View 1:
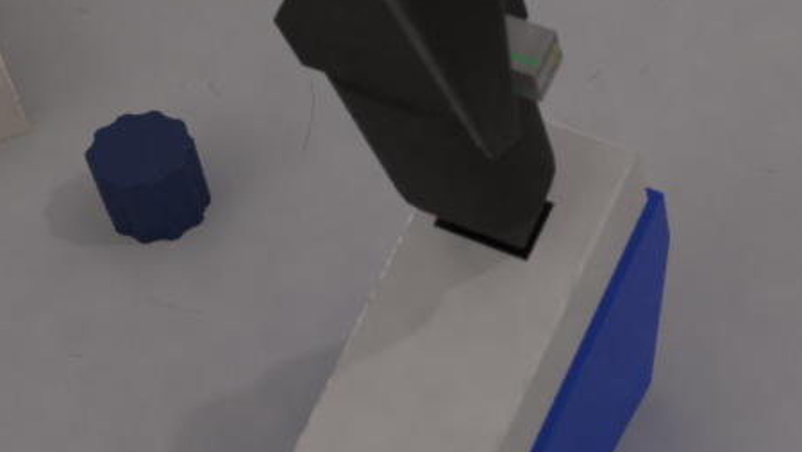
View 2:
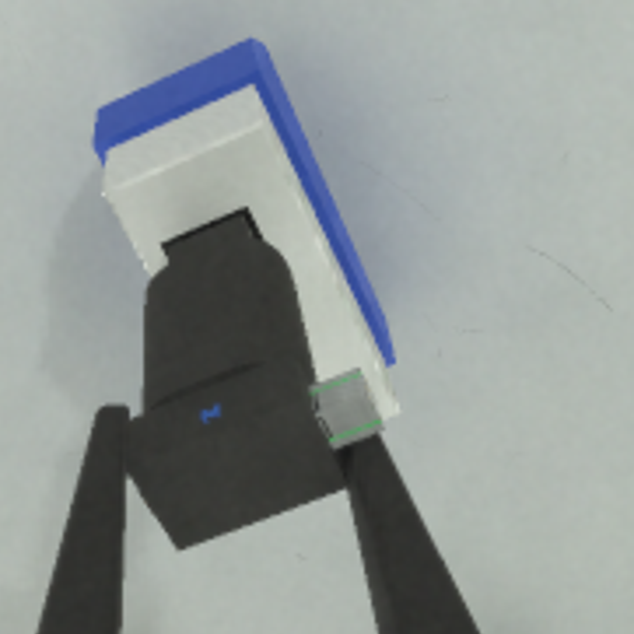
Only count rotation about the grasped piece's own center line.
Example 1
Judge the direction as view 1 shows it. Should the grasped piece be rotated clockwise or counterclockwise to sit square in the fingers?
clockwise
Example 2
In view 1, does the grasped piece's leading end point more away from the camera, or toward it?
away
